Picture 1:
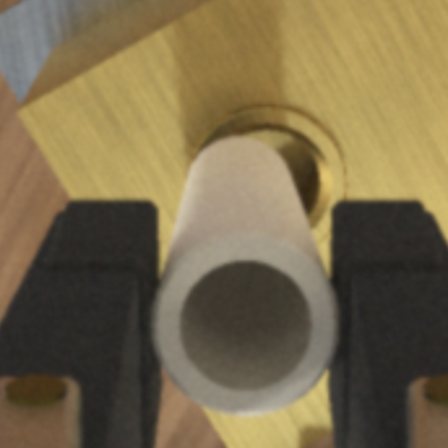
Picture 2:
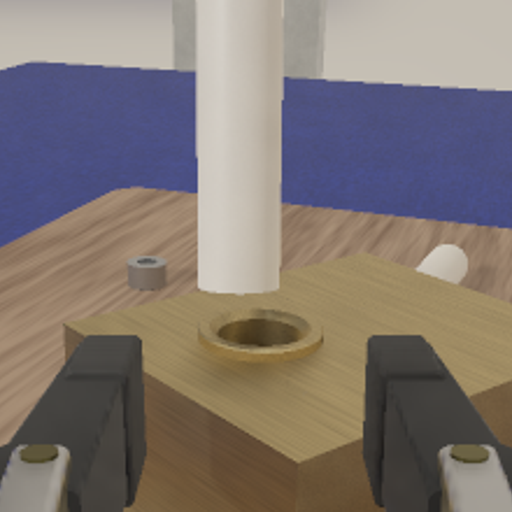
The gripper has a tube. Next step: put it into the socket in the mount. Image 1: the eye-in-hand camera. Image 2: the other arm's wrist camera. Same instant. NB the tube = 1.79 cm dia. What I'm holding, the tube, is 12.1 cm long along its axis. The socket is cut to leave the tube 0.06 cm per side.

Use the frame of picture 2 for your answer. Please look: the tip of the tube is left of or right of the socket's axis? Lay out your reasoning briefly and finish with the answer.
Tip at (238, 287), socket at (260, 326)
Gap along the axis ≈ 8.7 mm
Pushed straight in, it lands at (237, 324)
Its miss has a component of 22.7 px left
Scale that way ≈ 4.47 px/mm
Offset = 22.7 / 4.47 = 5.1 mm
Final answer: left
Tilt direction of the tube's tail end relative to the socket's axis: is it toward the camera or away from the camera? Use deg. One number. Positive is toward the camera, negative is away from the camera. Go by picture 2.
-10
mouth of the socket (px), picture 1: (266, 186)
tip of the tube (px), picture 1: (239, 189)
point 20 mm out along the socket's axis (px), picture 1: (268, 220)
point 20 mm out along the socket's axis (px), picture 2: (263, 239)
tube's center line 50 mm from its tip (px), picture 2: (239, 47)
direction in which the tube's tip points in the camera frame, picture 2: [-0.01, 0.97, 0.26]
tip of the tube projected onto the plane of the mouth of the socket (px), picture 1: (239, 175)
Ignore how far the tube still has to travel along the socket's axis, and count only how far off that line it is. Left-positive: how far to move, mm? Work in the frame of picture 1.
-4.8 mm
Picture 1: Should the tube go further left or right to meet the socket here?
right
